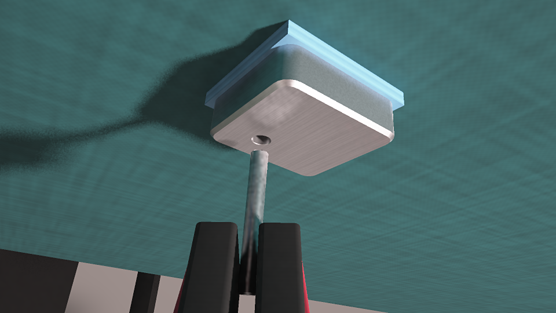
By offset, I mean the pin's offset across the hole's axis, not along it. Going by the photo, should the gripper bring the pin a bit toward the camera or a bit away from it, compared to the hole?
A bit away from the camera, 2.0 mm.
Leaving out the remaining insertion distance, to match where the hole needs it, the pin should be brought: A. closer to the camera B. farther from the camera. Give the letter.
B
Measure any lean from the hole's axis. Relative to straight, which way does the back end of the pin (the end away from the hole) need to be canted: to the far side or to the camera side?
Camera side
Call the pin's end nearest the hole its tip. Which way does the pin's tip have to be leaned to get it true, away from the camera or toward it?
Away
